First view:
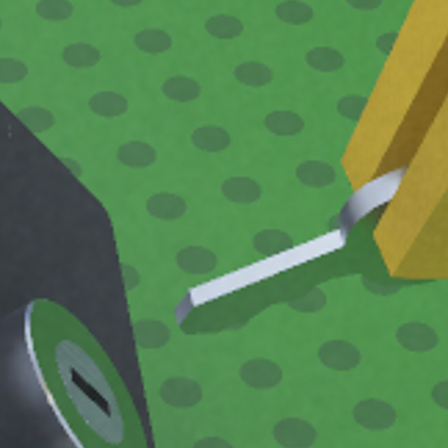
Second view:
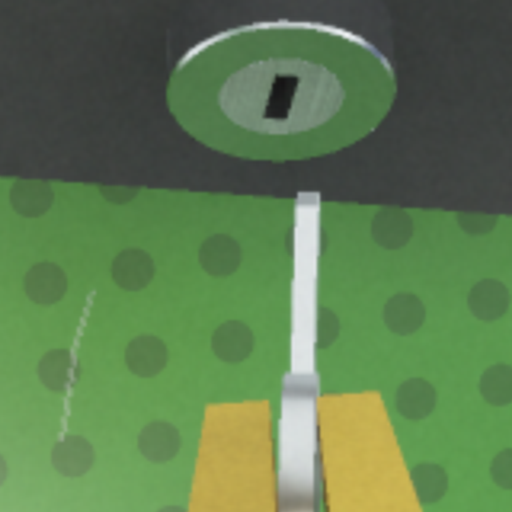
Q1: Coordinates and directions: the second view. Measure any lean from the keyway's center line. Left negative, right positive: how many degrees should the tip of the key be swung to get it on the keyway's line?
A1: -3°

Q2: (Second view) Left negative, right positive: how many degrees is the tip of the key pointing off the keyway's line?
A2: 3°

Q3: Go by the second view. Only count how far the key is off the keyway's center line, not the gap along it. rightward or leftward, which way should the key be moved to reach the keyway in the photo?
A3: leftward

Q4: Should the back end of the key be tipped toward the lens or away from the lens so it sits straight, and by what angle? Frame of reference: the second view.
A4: Toward the lens, 8°

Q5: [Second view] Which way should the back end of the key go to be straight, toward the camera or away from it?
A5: Toward the camera, by 8°.

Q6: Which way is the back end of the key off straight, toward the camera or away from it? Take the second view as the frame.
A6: Away from the camera, by 8°.

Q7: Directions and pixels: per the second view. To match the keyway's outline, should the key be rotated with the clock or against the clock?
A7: with

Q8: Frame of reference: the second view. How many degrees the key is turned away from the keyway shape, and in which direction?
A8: 13° counterclockwise

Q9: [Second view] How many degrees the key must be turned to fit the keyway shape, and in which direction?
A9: 13° clockwise
